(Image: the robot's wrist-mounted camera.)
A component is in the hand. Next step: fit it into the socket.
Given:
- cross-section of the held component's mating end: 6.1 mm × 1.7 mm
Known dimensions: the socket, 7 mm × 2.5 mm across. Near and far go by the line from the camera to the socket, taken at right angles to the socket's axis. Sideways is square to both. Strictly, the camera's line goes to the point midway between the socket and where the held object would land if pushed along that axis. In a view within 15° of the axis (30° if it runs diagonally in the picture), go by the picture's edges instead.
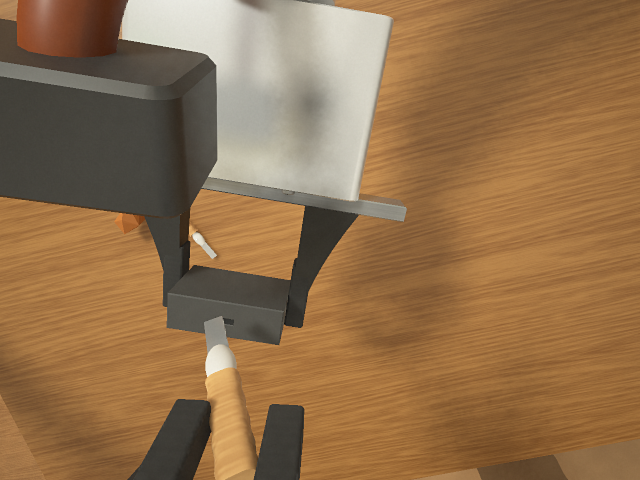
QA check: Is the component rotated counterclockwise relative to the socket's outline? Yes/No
Yes
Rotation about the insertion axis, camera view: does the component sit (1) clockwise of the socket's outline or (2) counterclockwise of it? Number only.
2
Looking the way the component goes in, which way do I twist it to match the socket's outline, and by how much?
Clockwise, 21°
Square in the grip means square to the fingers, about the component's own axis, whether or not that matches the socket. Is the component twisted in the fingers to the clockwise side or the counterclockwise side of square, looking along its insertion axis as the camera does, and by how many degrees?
the counterclockwise side, 13 degrees
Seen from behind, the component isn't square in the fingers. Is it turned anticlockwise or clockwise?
anticlockwise
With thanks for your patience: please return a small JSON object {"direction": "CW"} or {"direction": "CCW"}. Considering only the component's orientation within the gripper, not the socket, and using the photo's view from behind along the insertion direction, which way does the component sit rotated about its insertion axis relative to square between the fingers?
{"direction": "CCW"}
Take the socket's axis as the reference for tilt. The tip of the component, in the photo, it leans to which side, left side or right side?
left
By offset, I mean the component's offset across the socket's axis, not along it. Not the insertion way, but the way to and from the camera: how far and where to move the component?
9.8 mm farther from the camera
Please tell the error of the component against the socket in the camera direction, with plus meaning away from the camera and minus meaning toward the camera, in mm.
-9.8 mm
